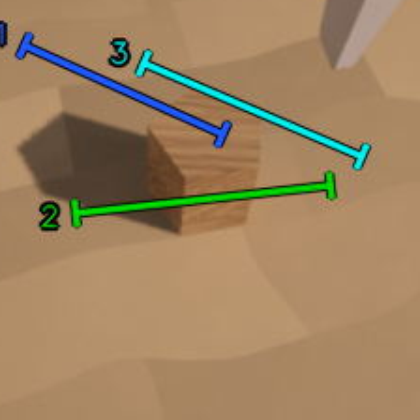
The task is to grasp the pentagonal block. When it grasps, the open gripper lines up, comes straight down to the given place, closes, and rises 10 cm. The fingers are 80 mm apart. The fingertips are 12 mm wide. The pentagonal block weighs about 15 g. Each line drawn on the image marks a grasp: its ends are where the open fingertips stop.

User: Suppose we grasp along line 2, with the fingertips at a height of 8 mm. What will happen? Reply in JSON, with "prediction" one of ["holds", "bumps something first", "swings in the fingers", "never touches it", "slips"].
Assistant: {"prediction": "holds"}
